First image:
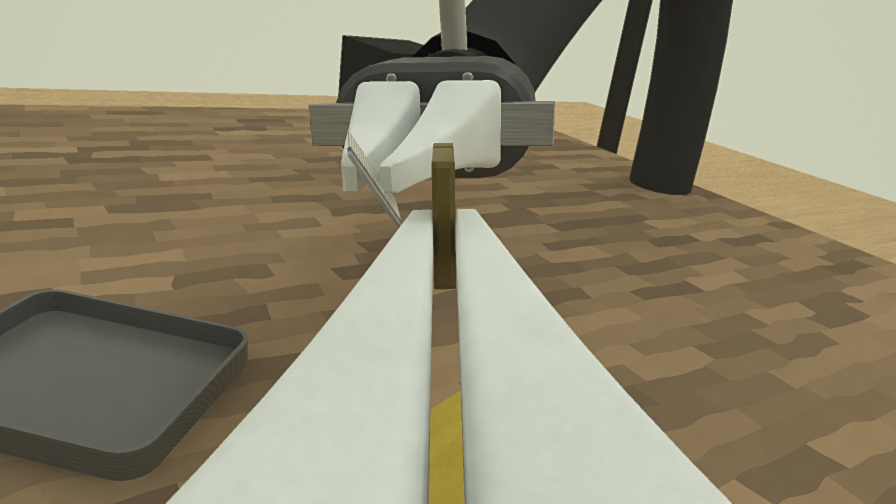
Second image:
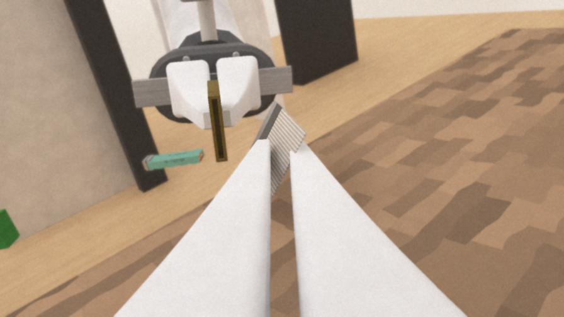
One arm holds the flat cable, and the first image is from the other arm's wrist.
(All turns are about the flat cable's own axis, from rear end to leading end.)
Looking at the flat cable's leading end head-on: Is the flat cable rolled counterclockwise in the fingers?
Yes
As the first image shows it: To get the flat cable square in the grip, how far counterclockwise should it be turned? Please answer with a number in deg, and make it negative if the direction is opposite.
-30
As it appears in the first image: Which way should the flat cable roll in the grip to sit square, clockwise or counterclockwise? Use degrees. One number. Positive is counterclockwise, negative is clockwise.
-30
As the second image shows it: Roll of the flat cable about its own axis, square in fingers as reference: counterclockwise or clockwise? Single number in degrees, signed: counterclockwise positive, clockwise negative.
-30
